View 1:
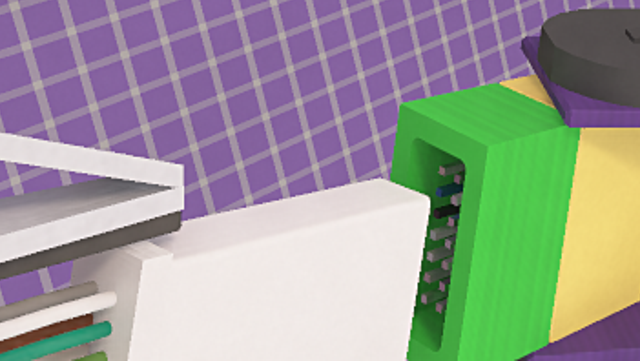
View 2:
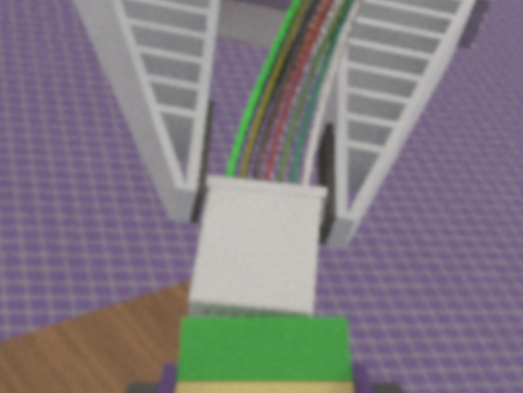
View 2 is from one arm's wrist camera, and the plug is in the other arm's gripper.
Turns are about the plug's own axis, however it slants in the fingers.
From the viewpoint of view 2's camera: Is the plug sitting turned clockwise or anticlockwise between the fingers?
Anticlockwise
